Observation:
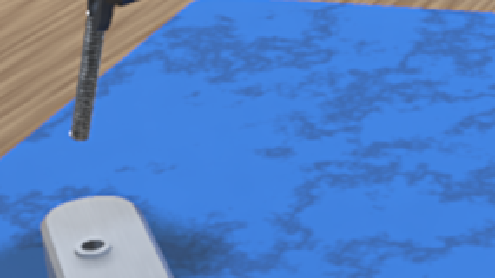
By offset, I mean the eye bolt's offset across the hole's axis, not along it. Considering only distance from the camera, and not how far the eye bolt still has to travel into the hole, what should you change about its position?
Move it farther from the camera

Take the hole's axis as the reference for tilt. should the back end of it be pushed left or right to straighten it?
left

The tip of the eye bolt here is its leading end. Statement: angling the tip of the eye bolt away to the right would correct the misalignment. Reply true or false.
true

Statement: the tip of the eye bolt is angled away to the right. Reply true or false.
false

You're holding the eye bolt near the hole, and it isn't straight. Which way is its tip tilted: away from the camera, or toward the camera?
away
